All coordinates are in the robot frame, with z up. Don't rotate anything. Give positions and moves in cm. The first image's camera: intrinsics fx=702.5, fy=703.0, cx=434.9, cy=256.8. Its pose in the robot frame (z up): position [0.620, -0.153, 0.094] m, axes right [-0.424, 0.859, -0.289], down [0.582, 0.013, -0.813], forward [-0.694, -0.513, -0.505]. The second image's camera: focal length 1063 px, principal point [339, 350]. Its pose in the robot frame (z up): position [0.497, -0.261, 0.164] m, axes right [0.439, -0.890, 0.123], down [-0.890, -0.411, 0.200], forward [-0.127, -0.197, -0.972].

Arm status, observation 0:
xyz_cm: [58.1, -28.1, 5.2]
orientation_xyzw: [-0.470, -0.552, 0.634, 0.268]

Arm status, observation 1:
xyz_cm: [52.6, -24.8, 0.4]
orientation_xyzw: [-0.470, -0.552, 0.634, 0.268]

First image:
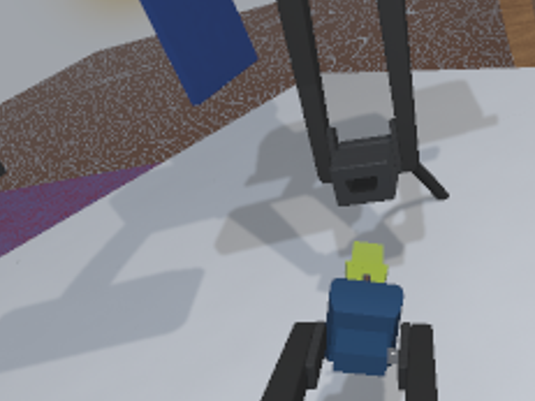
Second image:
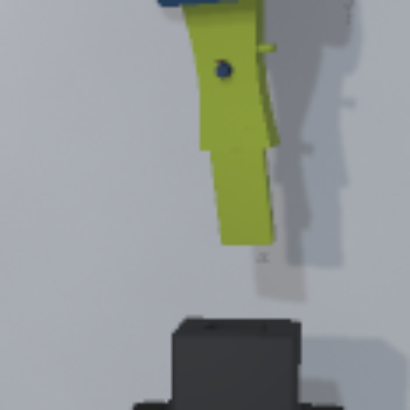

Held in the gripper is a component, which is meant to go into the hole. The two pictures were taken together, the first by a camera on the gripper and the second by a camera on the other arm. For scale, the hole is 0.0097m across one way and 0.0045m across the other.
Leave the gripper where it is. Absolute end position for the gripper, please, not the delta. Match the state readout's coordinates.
[52.6, -24.8, 0.4]

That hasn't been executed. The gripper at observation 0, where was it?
[58.1, -28.1, 5.2]
